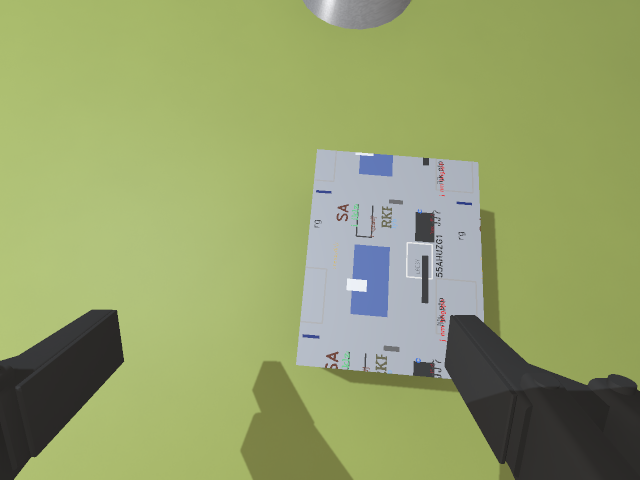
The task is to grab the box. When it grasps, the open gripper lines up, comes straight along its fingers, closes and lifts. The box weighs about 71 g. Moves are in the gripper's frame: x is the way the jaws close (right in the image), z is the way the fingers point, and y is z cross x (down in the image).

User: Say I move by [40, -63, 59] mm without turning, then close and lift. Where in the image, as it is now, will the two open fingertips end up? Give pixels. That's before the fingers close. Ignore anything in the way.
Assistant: [275, 129] and [510, 133]

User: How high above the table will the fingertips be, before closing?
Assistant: 54 mm

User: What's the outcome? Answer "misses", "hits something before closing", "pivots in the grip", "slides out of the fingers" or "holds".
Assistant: misses

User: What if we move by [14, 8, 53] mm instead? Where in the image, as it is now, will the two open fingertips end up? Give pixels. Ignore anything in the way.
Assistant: [218, 291] and [435, 294]

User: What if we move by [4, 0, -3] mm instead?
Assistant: [129, 341] and [463, 346]

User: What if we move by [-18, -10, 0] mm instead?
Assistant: [56, 304] and [390, 309]

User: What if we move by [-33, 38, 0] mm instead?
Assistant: [35, 439] and [334, 444]

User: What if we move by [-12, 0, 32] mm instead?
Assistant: [136, 293] and [388, 297]

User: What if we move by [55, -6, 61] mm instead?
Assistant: [309, 259] and [520, 262]

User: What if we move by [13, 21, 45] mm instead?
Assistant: [212, 327] and [435, 330]

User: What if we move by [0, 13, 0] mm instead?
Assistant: [126, 374] and [442, 379]
